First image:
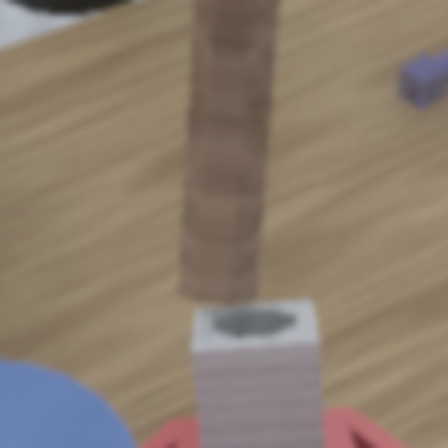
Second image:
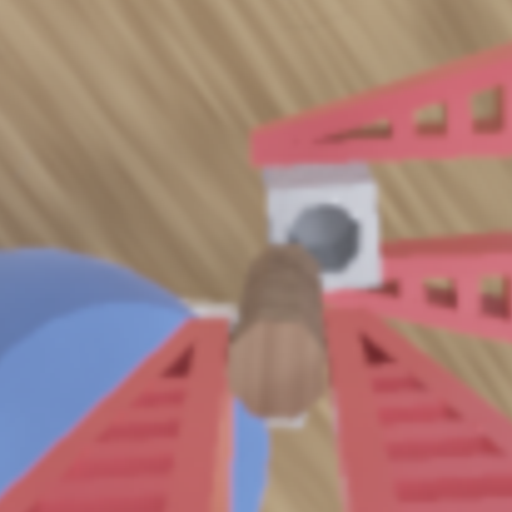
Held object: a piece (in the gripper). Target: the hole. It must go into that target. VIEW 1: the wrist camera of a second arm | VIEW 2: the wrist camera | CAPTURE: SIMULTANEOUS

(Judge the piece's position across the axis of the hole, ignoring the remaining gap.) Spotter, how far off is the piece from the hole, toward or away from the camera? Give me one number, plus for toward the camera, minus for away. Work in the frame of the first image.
-6.1 mm
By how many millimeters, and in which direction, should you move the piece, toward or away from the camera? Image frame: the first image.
6.1 mm toward the camera
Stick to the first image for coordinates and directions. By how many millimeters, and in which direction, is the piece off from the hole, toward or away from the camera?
6.1 mm away from the camera
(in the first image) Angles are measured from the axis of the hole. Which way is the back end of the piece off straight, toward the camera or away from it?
Away from the camera, by 2°.
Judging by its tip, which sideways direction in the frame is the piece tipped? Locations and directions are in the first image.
Left
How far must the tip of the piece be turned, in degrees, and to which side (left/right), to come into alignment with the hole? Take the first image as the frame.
8 degrees, right
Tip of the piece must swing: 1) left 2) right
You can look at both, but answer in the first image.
2
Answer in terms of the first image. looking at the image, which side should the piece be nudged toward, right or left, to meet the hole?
right
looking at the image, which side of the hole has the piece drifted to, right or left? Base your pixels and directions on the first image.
left
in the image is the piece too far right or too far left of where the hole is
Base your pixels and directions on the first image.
too far left
